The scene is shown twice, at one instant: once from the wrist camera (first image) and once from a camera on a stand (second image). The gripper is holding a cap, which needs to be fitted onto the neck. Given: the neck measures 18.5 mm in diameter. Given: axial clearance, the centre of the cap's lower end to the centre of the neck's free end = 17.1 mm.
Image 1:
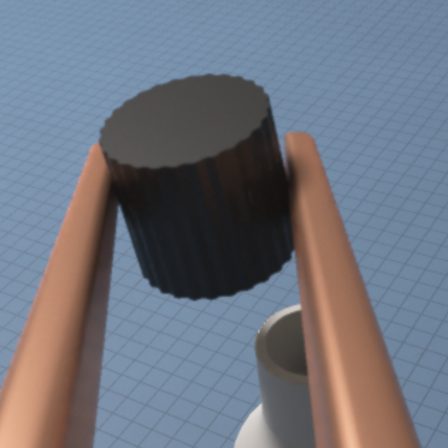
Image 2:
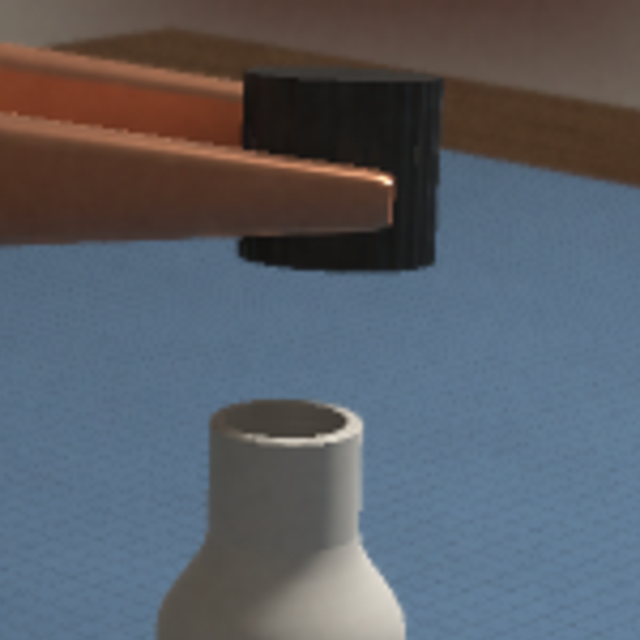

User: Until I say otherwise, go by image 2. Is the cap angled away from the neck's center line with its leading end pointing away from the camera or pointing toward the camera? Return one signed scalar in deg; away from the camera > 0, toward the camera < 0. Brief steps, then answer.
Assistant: If it were straight, the cap would be seen about 76° from end-on
It's seen about 82° from end-on
Its top leans 82 - 76 = 6° away from the camera, so its leading end points toward the camera
=> -6

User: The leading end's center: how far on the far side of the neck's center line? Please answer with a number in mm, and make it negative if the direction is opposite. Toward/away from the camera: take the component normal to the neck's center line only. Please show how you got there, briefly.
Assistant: Image 2: leading end at [335, 259], neck at [285, 419]
Image 1: leading end at [218, 245], neck at [314, 340]
Let g be the gap along the axis, d the offset away from image 2's camera, and s the offset to the right in image 2
s ≈ 5.6 mm
In image 2 it looks 19.8 mm out along the axis: 0.96 g + 0.29 d = 19.8
In image 1 it looks -13.0 mm across the axis (right is positive): -0.98 d - 0.2 s = -13.0
Solving: g = 17.0 mm, d = 12.1 mm
=> 12.1

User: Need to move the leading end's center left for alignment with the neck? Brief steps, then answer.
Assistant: Leading end at [335, 259], neck at [285, 419]
Gap along the axis ≈ 17.1 mm
Pushed straight on, it lands at [331, 392]
Its miss has a component of 45.5 px right
Scale that way ≈ 8.14 px/mm
Offset = 45.5 / 8.14 = 5.6 mm
=> yes

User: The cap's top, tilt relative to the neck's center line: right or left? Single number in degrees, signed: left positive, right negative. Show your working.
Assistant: Leading end at [335, 259]
20 mm back along its center line: [342, 95]
If it were straight, that would be at [340, 98]
The difference has a component of 2.3 px right
At about 8.22 px/mm, that's 2.3 / 8.22 = 0.3 mm
Its top leans asin(0.3 / 20) = 1° that way, so its leading end points left
=> -1

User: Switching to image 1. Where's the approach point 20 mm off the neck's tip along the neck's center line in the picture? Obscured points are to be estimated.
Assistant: [305, 236]

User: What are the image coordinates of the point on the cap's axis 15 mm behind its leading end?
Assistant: [195, 163]

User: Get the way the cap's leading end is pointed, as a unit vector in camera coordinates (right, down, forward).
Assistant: [0.24, 0.84, 0.49]

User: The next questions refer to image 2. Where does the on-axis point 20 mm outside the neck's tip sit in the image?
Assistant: [289, 257]

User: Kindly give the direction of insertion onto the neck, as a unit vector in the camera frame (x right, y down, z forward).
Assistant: [-0.01, 0.96, 0.27]

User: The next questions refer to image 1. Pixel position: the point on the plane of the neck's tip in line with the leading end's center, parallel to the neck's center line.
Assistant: [230, 332]

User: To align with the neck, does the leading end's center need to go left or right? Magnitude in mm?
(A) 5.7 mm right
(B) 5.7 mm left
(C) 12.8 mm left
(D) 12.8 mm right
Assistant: D

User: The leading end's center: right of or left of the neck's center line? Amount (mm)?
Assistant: 12.8 mm left

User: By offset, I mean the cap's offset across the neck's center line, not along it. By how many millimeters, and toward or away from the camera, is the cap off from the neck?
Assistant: 3.7 mm away from the camera.

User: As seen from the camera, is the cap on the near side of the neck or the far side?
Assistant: far
